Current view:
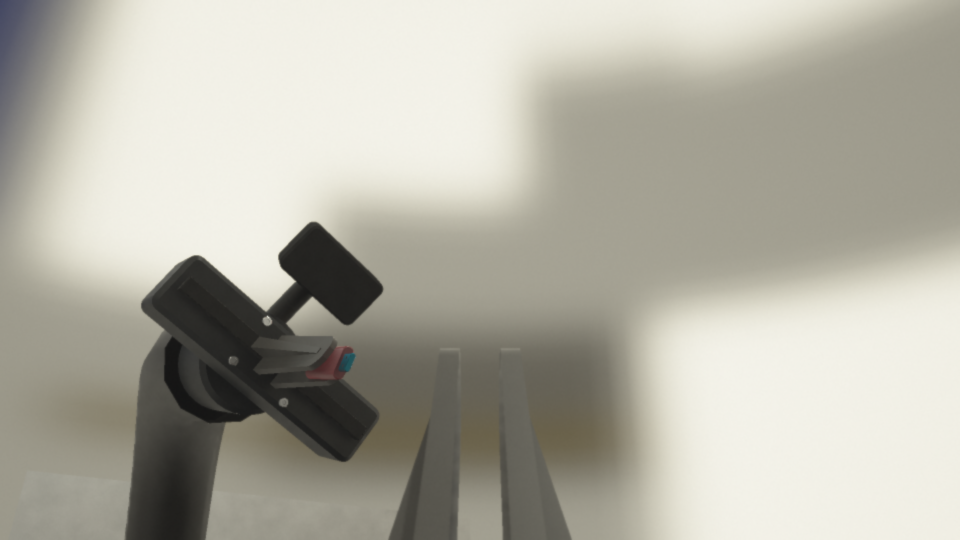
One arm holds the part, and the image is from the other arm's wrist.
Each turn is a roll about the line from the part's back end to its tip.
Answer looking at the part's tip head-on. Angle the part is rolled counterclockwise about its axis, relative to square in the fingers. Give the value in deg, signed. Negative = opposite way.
15
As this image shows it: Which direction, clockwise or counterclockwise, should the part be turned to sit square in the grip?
clockwise
